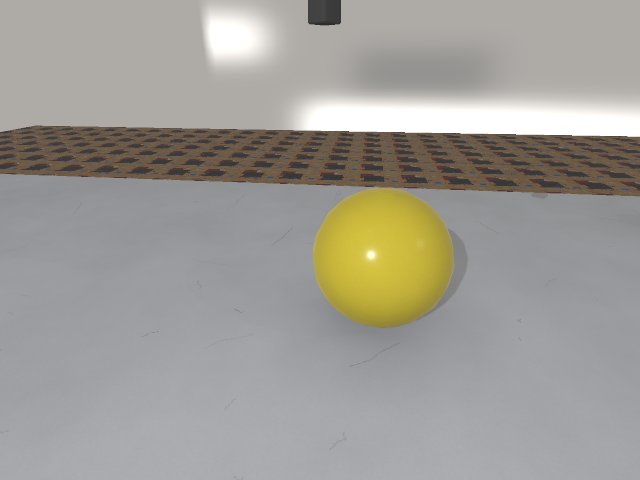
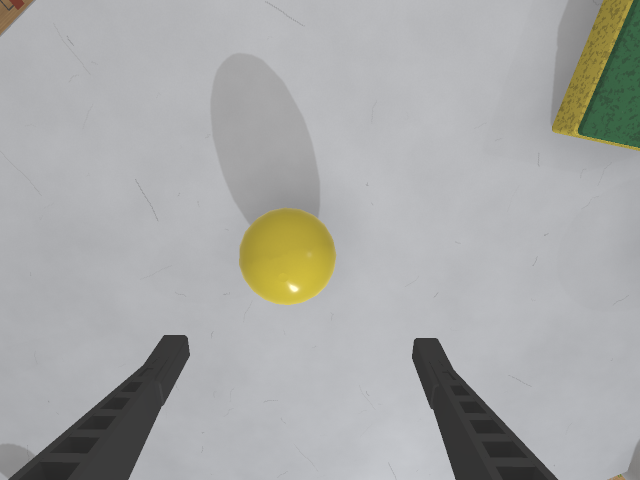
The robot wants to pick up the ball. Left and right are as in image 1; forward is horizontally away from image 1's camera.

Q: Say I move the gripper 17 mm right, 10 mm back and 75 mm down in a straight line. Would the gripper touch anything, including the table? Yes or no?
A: Yes
